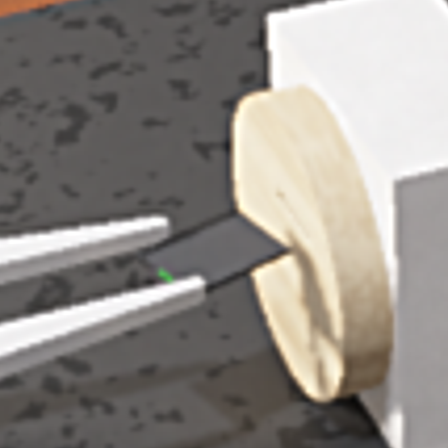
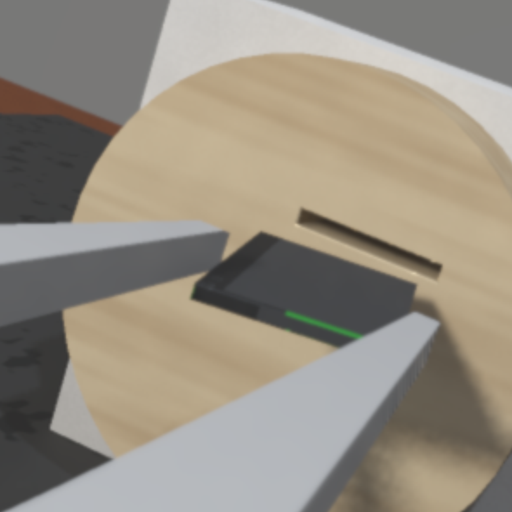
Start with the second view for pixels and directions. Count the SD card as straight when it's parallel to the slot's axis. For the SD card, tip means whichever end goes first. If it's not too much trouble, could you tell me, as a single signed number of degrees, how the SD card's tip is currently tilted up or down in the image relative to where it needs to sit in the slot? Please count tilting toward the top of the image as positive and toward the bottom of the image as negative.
+9.3°
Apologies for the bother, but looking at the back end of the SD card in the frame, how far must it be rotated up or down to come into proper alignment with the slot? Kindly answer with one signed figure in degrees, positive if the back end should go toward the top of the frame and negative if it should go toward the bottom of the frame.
+9.3°
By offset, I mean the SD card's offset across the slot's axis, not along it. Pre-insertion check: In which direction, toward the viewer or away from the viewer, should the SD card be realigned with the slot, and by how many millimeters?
Toward the viewer, 2 mm
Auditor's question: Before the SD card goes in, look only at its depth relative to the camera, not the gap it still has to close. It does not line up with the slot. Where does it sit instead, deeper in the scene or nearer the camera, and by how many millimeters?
Deeper in the scene, 2 mm
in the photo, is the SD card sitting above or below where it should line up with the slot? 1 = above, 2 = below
2
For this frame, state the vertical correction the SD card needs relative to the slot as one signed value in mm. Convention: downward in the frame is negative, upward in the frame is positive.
+2 mm
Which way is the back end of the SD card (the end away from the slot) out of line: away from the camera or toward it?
Toward it
